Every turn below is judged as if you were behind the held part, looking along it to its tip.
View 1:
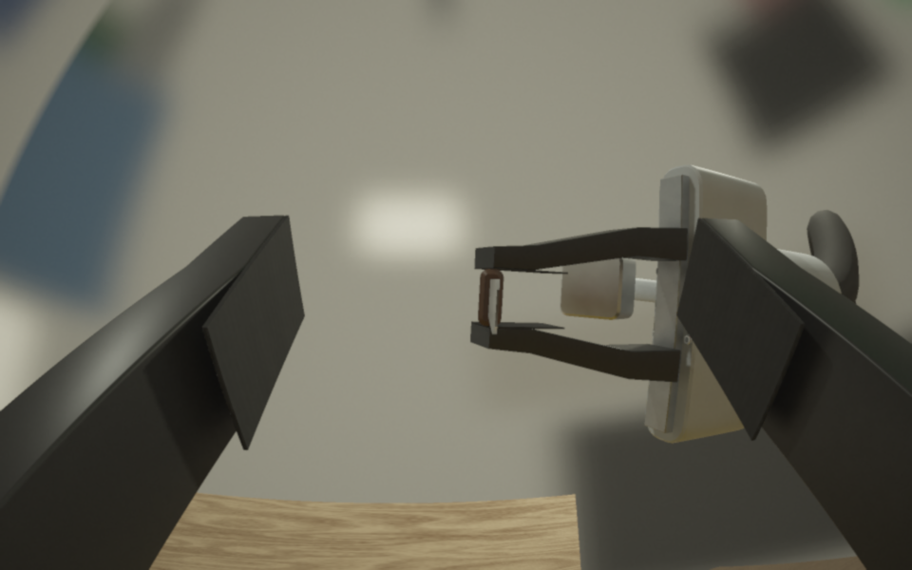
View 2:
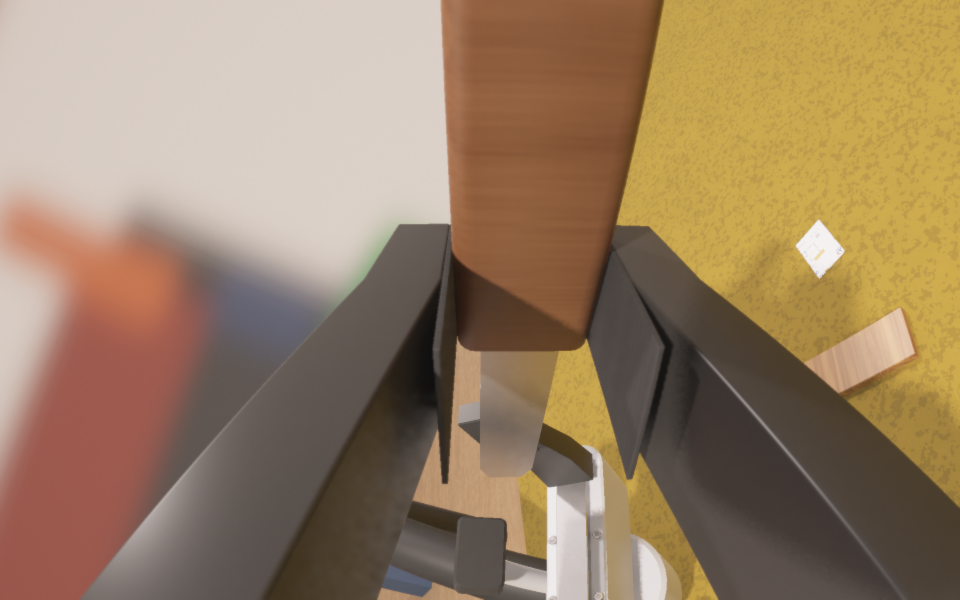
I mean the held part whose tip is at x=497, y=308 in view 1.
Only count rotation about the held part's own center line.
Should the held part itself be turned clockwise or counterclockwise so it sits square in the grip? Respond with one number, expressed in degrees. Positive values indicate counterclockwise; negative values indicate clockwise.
0
